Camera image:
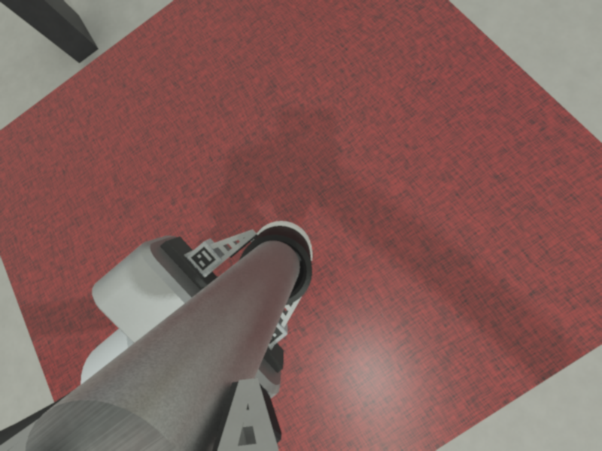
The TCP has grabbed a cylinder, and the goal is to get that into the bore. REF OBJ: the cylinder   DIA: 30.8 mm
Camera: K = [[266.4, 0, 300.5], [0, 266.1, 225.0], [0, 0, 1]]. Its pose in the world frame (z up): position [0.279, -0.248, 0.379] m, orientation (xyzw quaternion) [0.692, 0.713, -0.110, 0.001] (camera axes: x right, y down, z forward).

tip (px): (274, 266)
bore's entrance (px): (275, 271)
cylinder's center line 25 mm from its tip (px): (262, 281)
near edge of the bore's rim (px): (283, 245)
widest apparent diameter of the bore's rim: 57 px
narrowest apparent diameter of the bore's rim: 54 px
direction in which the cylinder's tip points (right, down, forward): [0.13, -0.15, 0.98]
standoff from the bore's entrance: 6.3 mm
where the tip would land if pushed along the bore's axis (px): (275, 263)

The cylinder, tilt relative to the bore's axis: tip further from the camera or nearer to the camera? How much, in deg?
3° nearer

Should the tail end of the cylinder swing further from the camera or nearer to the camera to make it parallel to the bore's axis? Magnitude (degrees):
3° nearer

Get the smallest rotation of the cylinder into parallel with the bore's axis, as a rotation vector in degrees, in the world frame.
[-7, -1, 2]

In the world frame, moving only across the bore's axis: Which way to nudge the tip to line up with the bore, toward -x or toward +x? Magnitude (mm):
5.3 mm +x

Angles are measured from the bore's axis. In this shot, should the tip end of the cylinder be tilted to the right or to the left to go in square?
It should be tilted to the left.

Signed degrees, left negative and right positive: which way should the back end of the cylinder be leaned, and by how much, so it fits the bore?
+7°

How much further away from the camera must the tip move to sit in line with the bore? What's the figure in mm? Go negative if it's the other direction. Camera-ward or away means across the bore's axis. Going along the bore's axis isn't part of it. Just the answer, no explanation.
5.3

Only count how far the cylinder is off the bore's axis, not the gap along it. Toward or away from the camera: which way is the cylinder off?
Toward the camera
